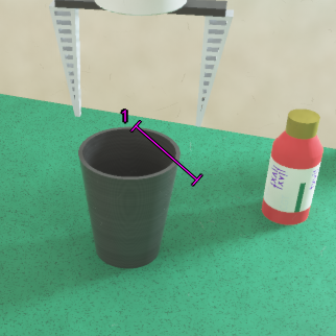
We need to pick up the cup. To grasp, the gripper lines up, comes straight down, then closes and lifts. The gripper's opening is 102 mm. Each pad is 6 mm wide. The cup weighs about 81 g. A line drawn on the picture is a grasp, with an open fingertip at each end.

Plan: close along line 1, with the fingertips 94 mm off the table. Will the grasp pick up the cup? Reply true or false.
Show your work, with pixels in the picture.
Open fingertips: (135, 126) and (197, 180)
Way in: clear.
The fingers overlap it by 10 mm from their tips.
They meet a corner or a slope.
That's too steep for friction to hold.
Answer: false
